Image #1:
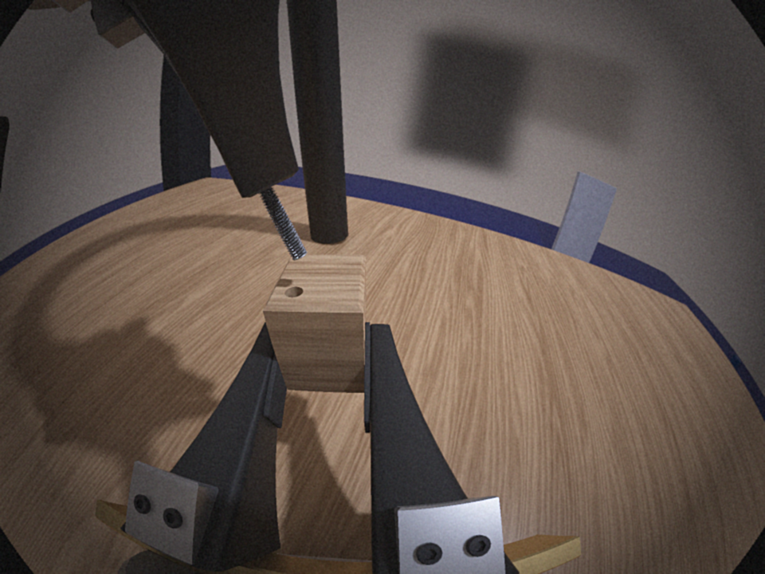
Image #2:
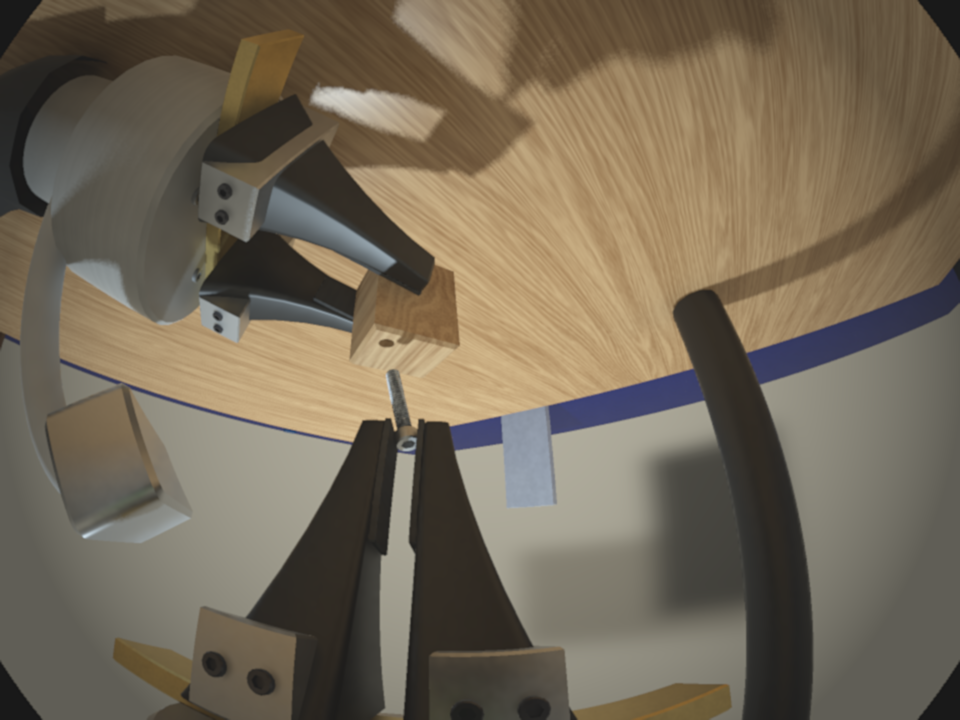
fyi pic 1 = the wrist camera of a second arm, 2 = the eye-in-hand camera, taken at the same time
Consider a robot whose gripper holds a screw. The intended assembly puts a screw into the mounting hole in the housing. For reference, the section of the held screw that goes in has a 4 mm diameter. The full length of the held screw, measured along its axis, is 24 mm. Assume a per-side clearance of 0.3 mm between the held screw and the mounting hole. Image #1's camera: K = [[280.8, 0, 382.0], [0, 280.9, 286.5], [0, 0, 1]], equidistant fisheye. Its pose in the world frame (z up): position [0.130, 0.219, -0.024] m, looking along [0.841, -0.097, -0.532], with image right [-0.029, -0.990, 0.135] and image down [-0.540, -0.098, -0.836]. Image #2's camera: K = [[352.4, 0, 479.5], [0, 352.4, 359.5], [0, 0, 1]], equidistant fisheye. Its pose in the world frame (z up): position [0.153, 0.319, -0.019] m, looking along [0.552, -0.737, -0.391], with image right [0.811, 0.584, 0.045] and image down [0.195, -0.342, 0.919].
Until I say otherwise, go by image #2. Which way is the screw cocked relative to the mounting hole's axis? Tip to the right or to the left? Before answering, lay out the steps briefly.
Tip at [392, 373]
20 mm back along its center line: [405, 430]
If it were straight, that would be at [392, 443]
The difference has a component of 11.6 px to the right
At about 3.98 px/mm, that's 11.6 / 3.98 = 2.9 mm
Its rear end leans asin(2.9 / 20) = 8° that way, so its tip points to the left
So: Left

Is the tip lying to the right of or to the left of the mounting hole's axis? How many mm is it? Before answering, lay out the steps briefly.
Tip at [392, 373], mounting hole at [386, 343]
Gap along the axis ≈ 8.1 mm
Pushed straight in, it lands at [393, 348]
Its miss has a component of 6.7 px to the right
Scale that way ≈ 3.45 px/mm
Offset = 6.7 / 3.45 = 1.9 mm
So: Right, 1.9 mm

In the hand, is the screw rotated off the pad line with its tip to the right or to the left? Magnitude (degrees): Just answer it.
Left, 17 degrees

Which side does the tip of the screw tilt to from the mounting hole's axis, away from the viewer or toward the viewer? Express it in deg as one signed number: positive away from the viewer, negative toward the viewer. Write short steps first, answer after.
If it were straight, the screw would be seen about 63° from end-on
It's seen about 44° from end-on
Its rear end leans 63 - 44 = 19° toward the viewer, so its tip points away from the viewer
So: 19

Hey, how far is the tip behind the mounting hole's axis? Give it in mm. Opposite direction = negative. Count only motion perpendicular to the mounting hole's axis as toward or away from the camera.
2.9

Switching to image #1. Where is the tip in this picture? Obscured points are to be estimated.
[300, 256]

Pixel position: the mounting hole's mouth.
[293, 292]

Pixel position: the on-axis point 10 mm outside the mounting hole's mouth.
[287, 254]

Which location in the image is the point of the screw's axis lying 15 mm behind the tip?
[270, 199]

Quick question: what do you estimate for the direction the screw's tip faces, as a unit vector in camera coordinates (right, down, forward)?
[0.34, 0.79, 0.51]

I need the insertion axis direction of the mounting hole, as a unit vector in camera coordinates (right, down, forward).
[-0.03, 0.84, 0.54]

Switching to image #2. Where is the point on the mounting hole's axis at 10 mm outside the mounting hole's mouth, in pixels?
[385, 375]

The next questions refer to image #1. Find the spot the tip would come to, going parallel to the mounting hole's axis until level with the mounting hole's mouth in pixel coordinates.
[304, 285]

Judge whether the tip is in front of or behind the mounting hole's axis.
Behind

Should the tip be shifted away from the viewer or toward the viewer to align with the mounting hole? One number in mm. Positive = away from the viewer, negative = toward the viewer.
-2.2

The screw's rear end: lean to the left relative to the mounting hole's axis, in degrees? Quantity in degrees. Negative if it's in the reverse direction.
20

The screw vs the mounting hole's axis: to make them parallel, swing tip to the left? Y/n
Yes
